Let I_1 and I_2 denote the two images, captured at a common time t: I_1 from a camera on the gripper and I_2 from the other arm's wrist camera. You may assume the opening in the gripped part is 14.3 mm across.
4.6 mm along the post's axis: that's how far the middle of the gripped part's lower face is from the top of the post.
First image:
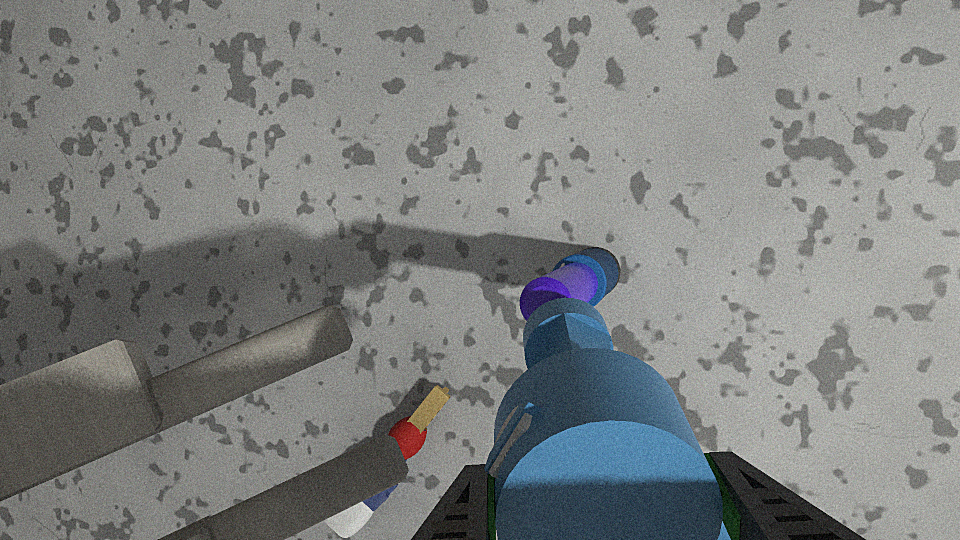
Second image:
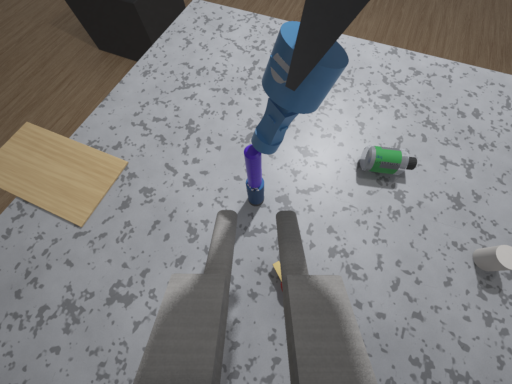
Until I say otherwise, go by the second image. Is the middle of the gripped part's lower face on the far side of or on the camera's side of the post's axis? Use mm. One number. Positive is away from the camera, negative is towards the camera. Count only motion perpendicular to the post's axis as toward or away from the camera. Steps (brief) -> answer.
The second image: leading end at (264, 143), post at (252, 150)
The first image: leading end at (565, 336), post at (544, 304)
Let g be the gap along the axis, d the offset away from the second image's camera, and s the offset to the right in the second image
s ≈ 9.0 mm
In the second image it looks 4.2 mm out along the axis: 0.55 g + 0.84 d - 0.04 s = 4.2
In the first image it looks 0.0 mm out along the axis: 0.22 g - 0.96 d + 0.15 s = 0.0
Solving: g = 4.6 mm, d = 2.4 mm
So: 2.4
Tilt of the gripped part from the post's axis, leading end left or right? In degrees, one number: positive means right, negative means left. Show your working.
Leading end at (264, 143)
30 mm back along its center line: (281, 111)
If it were straight, that would be at (265, 114)
The difference has a component of 16.5 px right
At about 1.65 px/mm, that's 16.5 / 1.65 = 10.0 mm
Its rear end leans asin(10.0 / 30) = 19° that way, so its leading end points left
So: -19
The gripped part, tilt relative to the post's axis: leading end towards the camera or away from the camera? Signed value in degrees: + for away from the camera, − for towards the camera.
-7
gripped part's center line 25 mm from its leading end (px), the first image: (576, 384)
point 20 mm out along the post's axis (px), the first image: (527, 315)
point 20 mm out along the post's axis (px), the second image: (251, 133)
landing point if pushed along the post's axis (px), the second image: (264, 147)
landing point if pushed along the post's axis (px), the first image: (568, 333)
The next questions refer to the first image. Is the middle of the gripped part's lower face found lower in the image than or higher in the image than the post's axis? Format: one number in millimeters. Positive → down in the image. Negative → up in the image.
7.1
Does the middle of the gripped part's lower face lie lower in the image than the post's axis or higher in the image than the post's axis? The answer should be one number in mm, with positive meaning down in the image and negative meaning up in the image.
7.1
